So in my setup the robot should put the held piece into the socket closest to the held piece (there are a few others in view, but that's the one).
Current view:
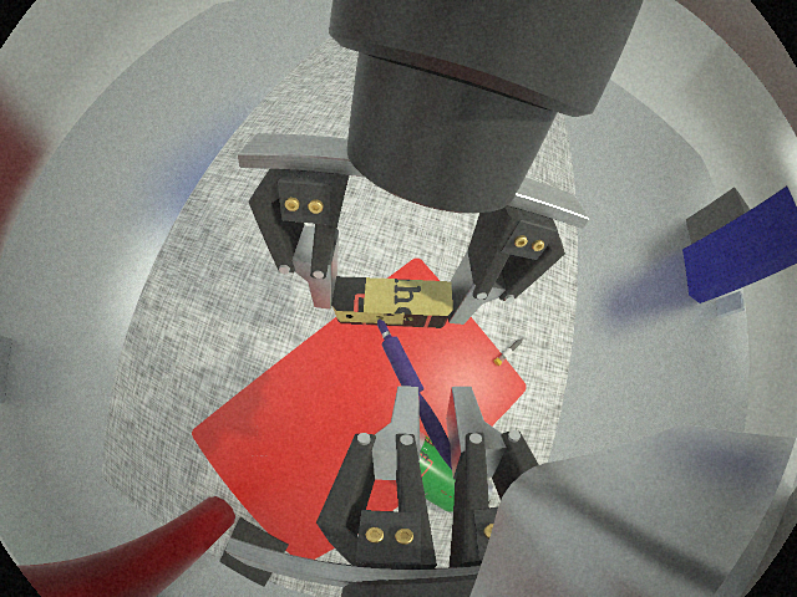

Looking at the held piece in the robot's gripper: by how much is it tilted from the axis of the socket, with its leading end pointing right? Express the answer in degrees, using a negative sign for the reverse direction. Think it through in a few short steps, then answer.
Leading end at (379, 319)
50 mm back along its center line: (422, 405)
If it were straight, that would be at (373, 416)
The difference has a component of 46.7 px right
At about 2.14 px/mm, that's 46.7 / 2.14 = 21.8 mm
Its back end leans asin(21.8 / 50) = 26° that way, so its leading end points left
So: -26

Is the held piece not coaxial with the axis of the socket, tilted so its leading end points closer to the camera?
No

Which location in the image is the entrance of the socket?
(378, 317)

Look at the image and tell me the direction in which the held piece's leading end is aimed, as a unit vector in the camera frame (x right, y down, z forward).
[-0.41, -0.75, 0.51]

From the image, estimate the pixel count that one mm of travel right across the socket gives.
1.9

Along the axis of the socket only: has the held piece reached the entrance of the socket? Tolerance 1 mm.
Yes

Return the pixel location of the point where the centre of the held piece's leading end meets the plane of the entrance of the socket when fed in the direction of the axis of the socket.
(379, 318)
